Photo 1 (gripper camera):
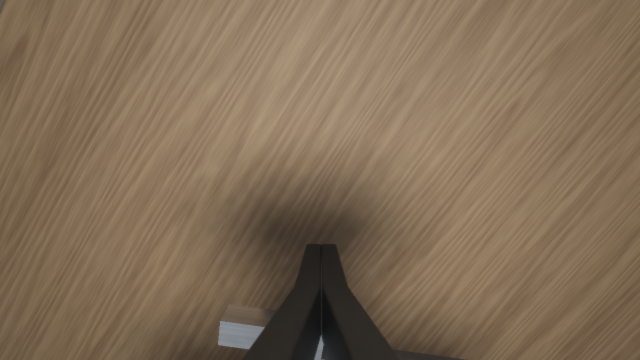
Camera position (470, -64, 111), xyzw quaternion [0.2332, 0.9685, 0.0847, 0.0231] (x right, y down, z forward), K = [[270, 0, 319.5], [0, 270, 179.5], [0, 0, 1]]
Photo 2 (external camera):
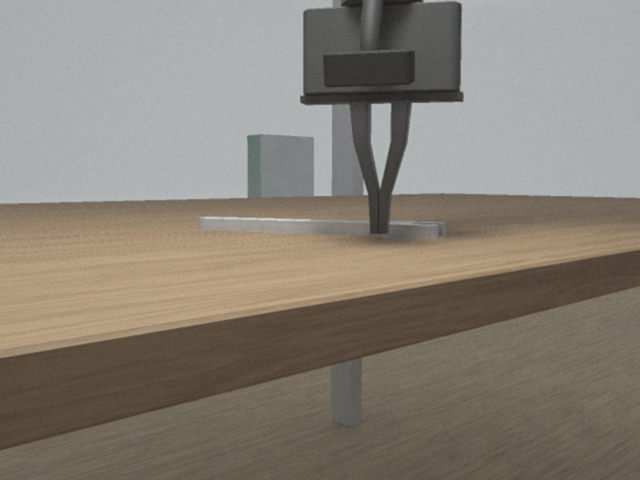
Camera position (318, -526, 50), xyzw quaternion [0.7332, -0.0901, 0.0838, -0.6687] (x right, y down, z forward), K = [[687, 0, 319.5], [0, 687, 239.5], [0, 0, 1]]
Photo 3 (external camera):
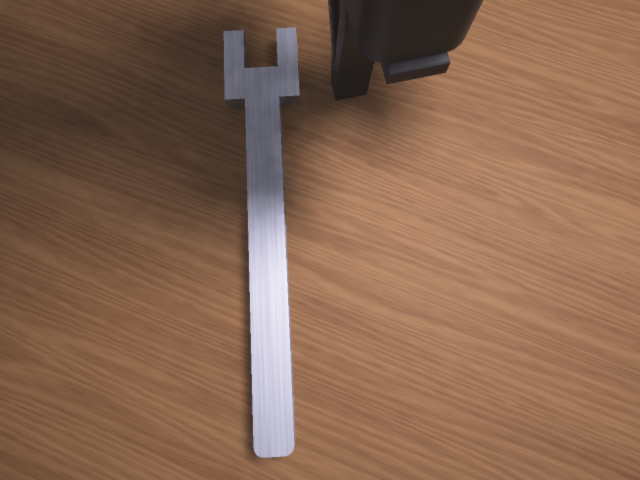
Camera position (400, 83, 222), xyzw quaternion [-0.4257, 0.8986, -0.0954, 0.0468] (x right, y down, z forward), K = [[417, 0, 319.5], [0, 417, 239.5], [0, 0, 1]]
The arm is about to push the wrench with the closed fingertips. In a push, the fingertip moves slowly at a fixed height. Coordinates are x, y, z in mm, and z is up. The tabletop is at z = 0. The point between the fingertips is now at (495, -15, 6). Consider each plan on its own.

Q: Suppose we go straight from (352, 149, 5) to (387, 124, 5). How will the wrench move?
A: It slides along with almost no turn.

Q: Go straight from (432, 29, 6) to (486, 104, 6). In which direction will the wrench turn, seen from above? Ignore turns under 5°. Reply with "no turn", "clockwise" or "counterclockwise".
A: clockwise

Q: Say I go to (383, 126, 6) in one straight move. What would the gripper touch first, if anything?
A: The wrench

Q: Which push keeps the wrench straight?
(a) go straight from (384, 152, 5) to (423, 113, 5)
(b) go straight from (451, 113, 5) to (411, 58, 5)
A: (a)

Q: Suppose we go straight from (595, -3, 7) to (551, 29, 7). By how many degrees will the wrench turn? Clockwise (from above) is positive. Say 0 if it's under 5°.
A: 0

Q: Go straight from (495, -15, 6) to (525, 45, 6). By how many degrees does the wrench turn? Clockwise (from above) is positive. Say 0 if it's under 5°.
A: -20

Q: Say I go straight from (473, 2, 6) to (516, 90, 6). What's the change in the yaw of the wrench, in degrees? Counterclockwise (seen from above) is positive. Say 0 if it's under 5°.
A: 31

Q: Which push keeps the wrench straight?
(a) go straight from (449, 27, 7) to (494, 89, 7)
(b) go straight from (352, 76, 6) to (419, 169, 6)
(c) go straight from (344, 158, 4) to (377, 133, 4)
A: (c)
